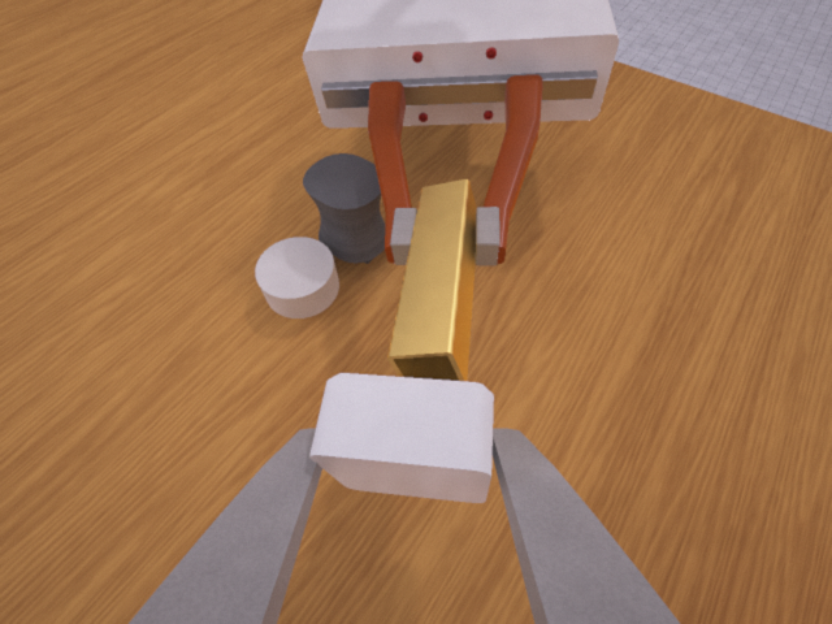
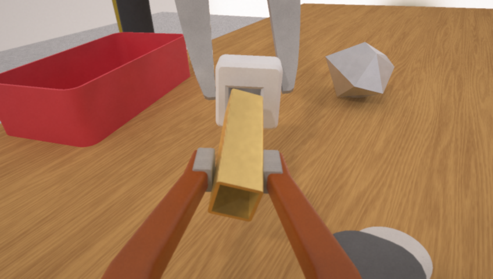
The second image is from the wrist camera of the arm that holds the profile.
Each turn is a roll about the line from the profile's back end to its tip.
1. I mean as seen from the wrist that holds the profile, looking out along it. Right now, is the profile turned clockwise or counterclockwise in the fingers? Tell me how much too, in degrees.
clockwise, 13°
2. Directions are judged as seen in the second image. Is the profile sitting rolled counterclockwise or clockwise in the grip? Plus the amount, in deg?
clockwise, 13°
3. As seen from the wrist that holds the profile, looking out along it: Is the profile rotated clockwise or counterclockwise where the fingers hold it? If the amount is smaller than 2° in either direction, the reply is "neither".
clockwise
